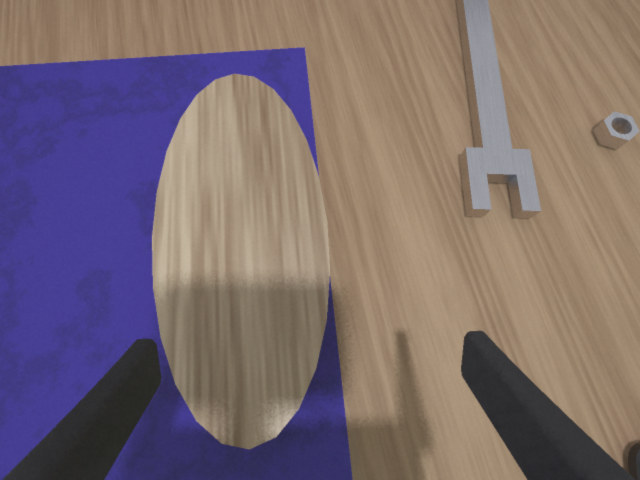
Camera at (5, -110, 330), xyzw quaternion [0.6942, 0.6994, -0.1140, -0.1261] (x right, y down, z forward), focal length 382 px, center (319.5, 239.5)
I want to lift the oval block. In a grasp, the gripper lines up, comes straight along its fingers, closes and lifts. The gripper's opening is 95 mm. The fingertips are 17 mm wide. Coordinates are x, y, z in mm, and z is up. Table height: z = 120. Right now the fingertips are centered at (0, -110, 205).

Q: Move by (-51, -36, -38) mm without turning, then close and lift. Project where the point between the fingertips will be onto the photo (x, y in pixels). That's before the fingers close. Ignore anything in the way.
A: (233, 242)

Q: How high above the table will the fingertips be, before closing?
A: 47 mm

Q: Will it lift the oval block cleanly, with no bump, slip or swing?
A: No
